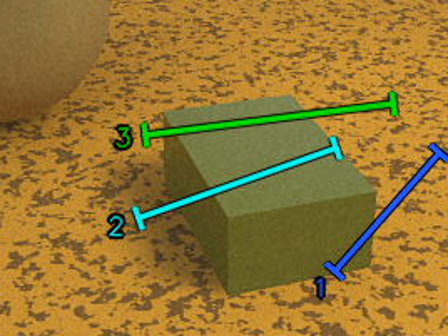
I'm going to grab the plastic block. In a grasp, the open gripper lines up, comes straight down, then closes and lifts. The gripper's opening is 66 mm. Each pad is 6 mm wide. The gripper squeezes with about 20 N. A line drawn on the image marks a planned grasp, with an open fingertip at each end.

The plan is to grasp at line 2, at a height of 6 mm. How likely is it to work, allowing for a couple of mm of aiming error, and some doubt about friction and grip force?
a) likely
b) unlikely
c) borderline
a
